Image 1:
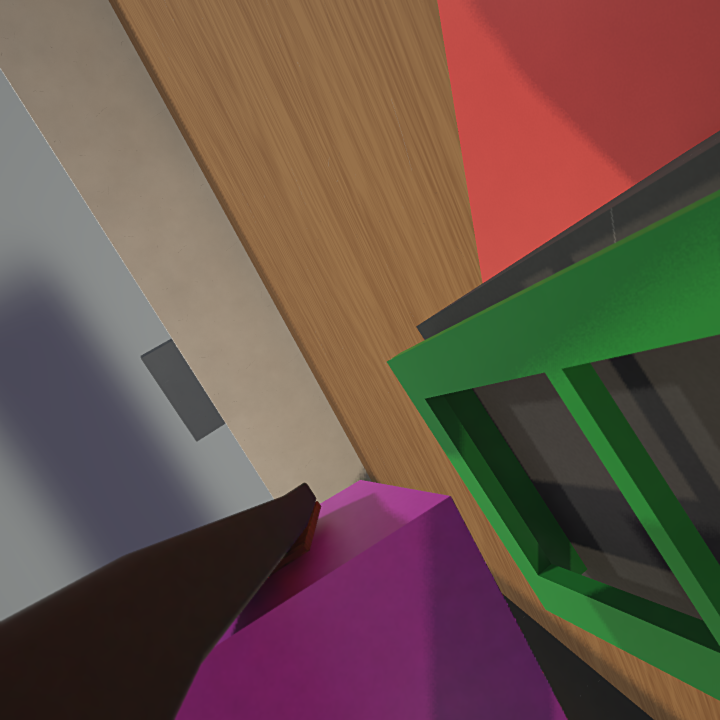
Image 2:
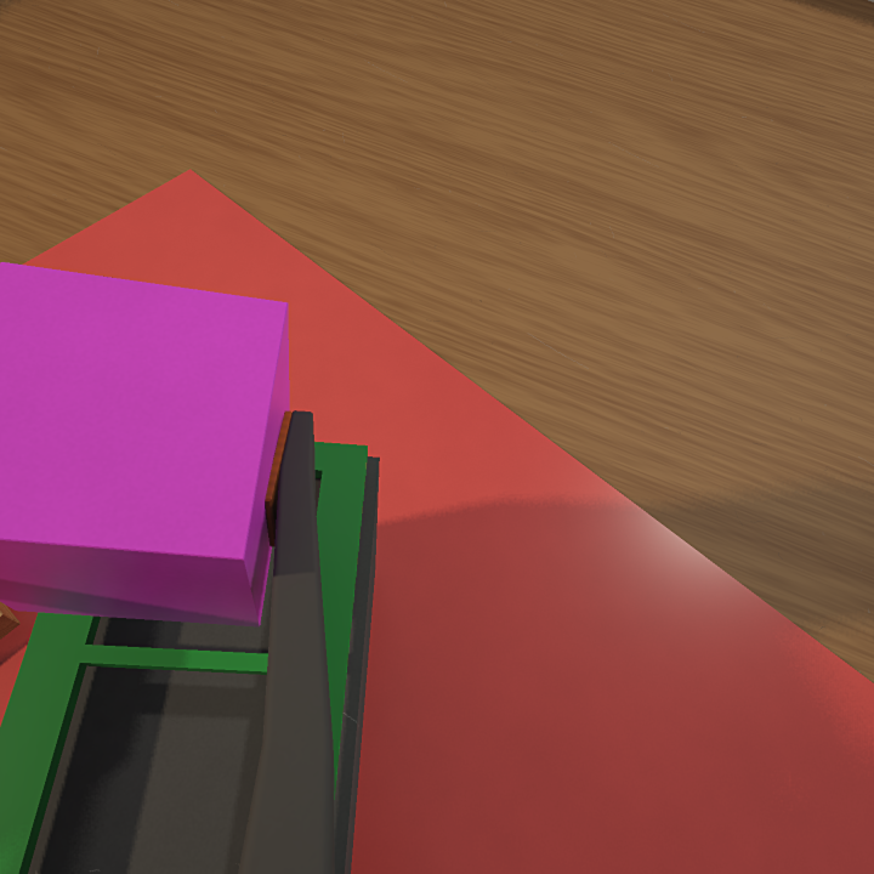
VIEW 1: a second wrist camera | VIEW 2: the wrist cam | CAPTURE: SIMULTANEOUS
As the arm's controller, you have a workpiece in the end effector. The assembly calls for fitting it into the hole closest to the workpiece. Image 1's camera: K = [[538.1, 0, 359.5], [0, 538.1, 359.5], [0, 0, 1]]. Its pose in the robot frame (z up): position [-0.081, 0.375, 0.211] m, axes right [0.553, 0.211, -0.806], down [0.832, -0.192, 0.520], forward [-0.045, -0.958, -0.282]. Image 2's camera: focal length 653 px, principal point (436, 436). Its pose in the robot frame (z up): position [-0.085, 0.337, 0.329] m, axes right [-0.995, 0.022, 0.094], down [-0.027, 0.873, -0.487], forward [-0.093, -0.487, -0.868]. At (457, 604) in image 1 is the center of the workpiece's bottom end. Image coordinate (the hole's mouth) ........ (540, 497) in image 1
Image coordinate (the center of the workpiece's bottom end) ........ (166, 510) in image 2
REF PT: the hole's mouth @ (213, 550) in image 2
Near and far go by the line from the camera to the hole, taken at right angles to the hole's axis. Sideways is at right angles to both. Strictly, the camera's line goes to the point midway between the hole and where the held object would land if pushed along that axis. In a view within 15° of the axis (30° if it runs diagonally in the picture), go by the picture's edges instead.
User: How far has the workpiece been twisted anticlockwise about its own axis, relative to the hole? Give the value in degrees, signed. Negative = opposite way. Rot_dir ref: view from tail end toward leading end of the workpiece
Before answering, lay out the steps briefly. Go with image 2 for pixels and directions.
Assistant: Across its leading end, its midline runs from (52, 500) to (276, 520)
Matched to the hole, that would run from (52, 499) to (275, 521)
So it's rolled about 0°
=> 0

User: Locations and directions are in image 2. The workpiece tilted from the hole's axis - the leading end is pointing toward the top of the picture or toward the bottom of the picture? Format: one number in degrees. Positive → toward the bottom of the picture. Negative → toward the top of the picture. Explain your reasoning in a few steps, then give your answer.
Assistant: Leading end at (166, 510)
30 mm back along its center line: (137, 450)
If it were straight, that would be at (121, 444)
The difference has a component of 4.6 px toward the bottom of the picture
At about 5.15 px/mm, that's 4.6 / 5.15 = 0.9 mm
Its tail end leans asin(0.9 / 30) = 2° that way, so its leading end points toward the top of the picture
=> -2

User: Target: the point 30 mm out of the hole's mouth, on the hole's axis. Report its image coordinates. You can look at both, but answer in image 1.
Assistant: (415, 602)

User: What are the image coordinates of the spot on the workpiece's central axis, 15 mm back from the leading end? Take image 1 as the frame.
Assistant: (385, 656)

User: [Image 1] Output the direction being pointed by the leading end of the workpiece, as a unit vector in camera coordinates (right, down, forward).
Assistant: [0.85, -0.43, 0.31]

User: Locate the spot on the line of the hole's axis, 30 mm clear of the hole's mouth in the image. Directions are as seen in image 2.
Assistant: (184, 501)

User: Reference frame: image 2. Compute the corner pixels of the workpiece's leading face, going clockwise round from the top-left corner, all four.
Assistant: (83, 405), (289, 429), (259, 627), (16, 610)

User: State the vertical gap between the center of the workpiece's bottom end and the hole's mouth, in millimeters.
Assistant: 24.1

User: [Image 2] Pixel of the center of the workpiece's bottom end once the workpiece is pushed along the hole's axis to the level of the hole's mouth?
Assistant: (192, 548)

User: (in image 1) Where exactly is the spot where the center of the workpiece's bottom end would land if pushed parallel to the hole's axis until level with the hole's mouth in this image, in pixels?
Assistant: (555, 520)
